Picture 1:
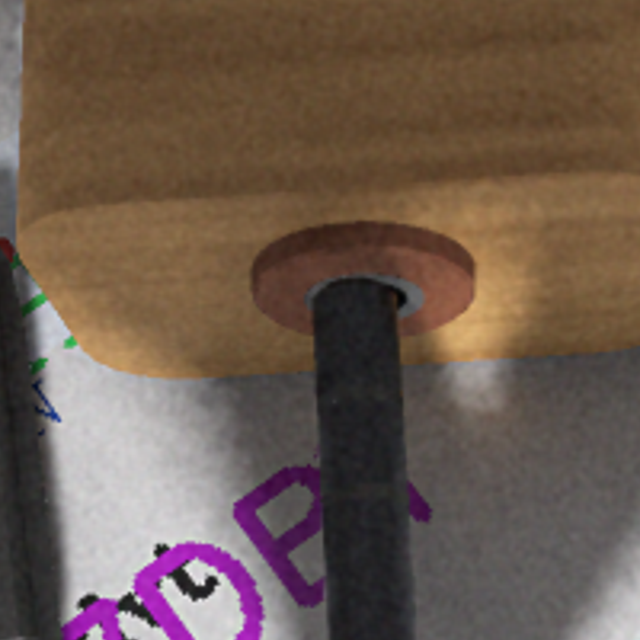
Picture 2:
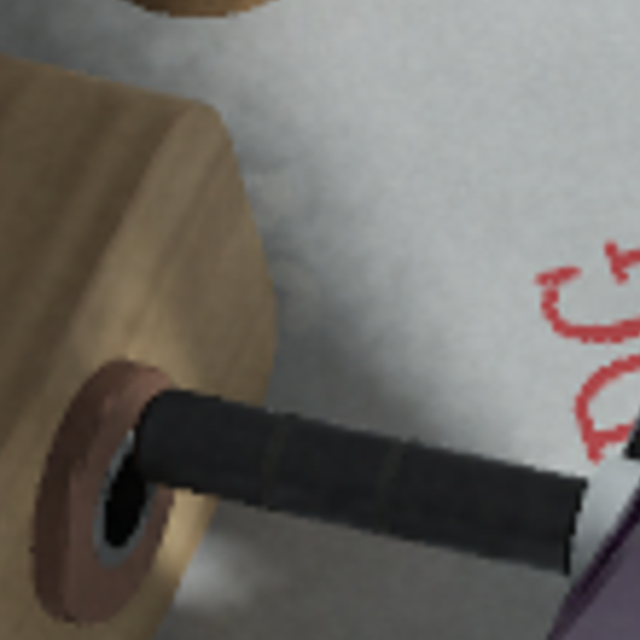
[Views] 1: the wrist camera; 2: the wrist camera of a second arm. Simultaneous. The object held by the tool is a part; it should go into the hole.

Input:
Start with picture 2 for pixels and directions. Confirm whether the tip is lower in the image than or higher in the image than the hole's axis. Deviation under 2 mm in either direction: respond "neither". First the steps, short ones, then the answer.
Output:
Tip at [146, 431], hole at [126, 498]
Gap along the axis ≈ 3.1 mm
Pushed straight in, it lands at [101, 420]
Its miss has a component of 69.0 px toward the top of the picture
Scale that way ≈ 15.49 px/mm
Offset = 69.0 / 15.49 = 4.5 mm
=> Higher

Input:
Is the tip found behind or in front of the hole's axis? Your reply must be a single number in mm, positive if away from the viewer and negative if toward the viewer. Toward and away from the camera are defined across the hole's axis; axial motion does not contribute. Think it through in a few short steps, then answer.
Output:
Picture 2: tip at [146, 431], hole at [126, 498]
Picture 1: tip at [353, 289], hole at [364, 298]
Let g be the gap along the axis, d the offset away from picture 2's camera, and s the offset downward in picture 2
s ≈ -4.5 mm
In picture 2 it looks 0.2 mm out along the axis: 0.93 g + 0.37 d = 0.2
In picture 1 it looks -0.8 mm across the axis (right is positive): 0.59 d - 0.81 s = -0.8
Solving: g = 3.2 mm, d = -7.5 mm
=> -7.5

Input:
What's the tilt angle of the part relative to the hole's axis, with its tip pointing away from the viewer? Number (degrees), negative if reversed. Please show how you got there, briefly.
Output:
Tip at [146, 431]
30 mm back along its center line: [595, 531]
If it were straight, that would be at [590, 544]
The difference has a component of 2.1 px away from the viewer
At about 4.28 px/mm, that's 2.1 / 4.28 = 0.5 mm
Its tail end leans asin(0.5 / 30) = 1° that way, so its tip points toward the viewer
=> -1

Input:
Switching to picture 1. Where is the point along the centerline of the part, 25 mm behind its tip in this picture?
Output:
[370, 611]

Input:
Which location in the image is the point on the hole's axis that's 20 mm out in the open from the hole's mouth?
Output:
[369, 540]

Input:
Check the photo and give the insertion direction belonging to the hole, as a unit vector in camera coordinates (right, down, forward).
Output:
[-0.03, -0.96, 0.29]

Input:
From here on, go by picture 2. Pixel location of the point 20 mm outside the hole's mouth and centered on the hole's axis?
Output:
[412, 571]

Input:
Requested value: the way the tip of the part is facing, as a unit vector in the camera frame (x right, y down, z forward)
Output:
[-0.97, -0.21, 0.13]

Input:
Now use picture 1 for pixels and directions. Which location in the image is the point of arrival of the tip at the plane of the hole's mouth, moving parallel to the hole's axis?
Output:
[353, 251]
